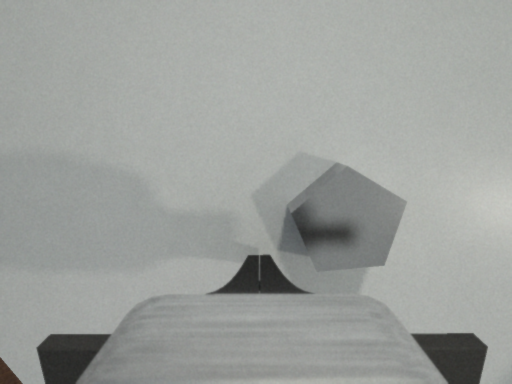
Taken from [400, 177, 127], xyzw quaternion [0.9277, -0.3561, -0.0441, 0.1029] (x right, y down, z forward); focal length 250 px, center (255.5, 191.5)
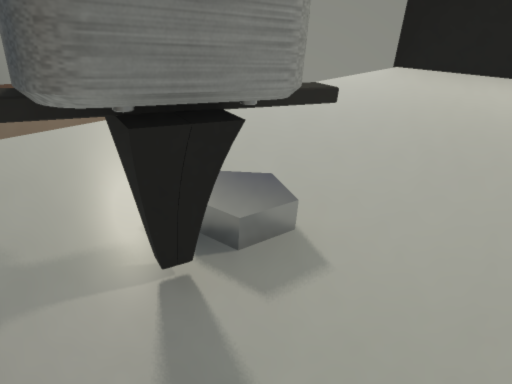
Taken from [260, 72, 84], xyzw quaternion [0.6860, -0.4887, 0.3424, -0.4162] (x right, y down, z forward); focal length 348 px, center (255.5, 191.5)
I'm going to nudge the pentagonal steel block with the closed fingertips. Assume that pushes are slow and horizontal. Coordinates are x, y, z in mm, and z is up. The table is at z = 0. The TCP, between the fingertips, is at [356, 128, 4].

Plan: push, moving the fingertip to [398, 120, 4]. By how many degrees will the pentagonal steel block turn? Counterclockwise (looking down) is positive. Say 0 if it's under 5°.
0
